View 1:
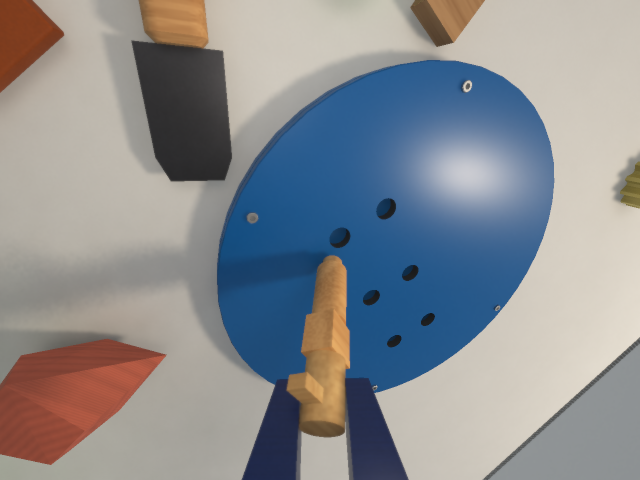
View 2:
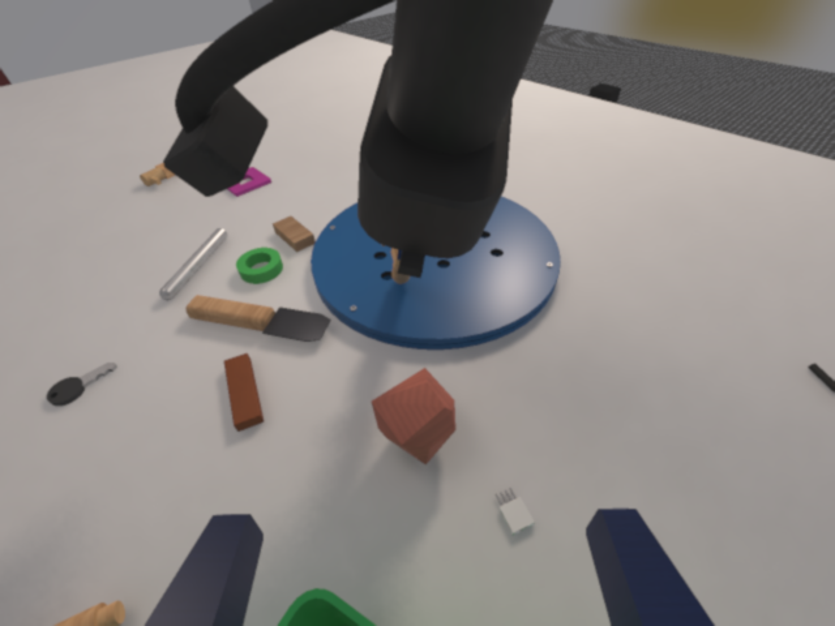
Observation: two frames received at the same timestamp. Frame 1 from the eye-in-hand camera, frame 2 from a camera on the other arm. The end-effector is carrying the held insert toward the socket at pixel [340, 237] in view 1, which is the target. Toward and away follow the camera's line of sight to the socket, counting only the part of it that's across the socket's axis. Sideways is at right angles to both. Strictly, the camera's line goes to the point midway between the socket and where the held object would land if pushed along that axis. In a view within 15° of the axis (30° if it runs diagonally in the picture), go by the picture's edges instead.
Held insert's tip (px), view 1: [332, 262]
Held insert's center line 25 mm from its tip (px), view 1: [329, 307]
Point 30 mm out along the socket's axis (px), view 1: [372, 274]
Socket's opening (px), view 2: [387, 275]
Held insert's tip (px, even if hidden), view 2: [400, 278]
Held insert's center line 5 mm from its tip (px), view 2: [400, 275]
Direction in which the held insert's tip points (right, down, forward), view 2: [-0.11, 0.33, 0.94]
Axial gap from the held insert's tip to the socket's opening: 2 mm
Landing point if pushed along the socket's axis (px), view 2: [400, 280]
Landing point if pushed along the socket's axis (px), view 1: [330, 259]

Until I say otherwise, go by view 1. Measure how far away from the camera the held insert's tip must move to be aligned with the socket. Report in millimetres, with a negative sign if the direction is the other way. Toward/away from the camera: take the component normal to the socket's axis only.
-6

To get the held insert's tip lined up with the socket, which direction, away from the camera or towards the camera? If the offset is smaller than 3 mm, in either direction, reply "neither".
Towards

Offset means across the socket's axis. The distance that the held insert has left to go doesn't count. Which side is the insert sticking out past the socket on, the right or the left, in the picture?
left

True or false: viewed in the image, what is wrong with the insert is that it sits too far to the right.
False

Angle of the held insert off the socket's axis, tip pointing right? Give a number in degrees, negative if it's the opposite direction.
25

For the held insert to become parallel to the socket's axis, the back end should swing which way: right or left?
Right
